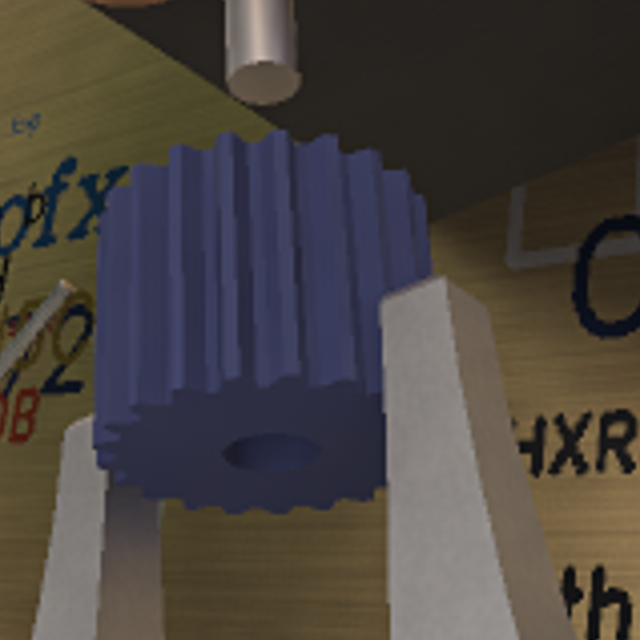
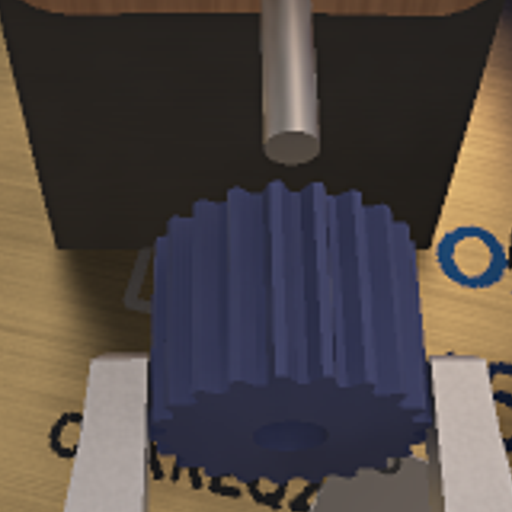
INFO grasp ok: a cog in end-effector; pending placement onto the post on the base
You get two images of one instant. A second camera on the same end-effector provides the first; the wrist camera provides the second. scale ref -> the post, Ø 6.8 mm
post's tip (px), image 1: (263,83)
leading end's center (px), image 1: (262,226)
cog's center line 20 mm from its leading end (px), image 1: (271,430)
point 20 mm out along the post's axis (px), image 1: (274,265)
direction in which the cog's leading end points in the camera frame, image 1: [-0.01, -0.90, 0.43]
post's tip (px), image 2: (292,148)
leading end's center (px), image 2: (284,257)
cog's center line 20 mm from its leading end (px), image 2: (289,418)
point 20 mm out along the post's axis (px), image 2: (297,292)
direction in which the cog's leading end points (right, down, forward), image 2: [0.00, -0.91, 0.43]
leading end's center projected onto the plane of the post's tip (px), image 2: (280,149)
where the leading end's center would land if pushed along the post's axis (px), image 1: (255,91)
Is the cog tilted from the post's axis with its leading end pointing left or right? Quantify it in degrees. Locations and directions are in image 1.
0°
